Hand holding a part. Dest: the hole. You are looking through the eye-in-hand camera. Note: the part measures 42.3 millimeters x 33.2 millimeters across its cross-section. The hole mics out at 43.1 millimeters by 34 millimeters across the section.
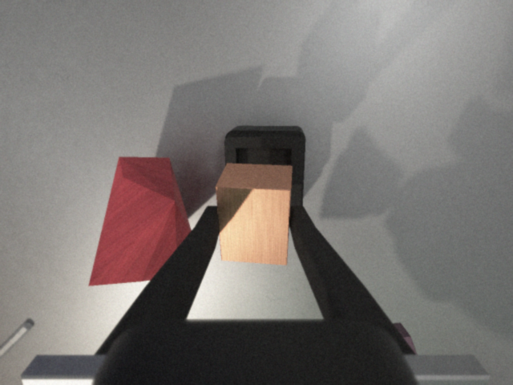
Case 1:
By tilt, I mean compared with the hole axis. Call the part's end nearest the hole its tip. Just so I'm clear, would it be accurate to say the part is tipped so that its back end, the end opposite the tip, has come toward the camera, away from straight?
No

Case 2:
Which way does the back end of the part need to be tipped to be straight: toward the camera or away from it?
The back end needs to be tipped toward the camera.

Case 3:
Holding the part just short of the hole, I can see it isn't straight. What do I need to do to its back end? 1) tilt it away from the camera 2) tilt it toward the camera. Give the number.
2

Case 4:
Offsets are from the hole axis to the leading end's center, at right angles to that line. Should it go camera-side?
Yes.
